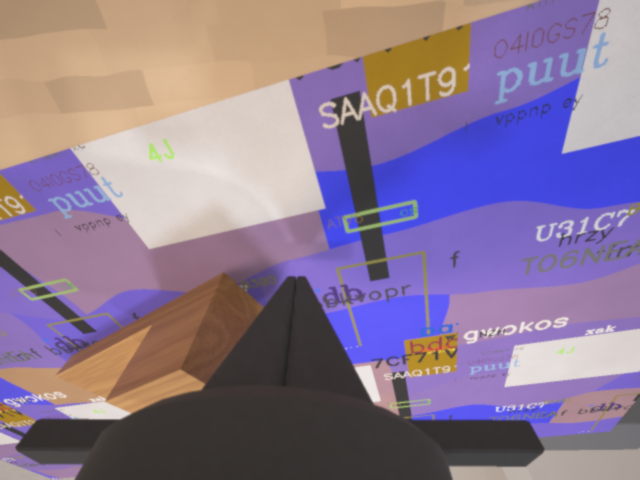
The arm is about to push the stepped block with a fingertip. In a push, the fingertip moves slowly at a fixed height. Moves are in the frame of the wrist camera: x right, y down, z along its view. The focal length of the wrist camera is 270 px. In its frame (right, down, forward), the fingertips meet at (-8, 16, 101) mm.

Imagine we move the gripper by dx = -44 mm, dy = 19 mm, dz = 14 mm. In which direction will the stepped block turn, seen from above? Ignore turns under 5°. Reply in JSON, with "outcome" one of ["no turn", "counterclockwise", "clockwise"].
{"outcome": "counterclockwise"}

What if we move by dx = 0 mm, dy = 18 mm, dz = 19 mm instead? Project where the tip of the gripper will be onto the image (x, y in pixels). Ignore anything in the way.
(300, 317)

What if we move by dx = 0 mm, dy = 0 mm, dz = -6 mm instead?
(295, 286)
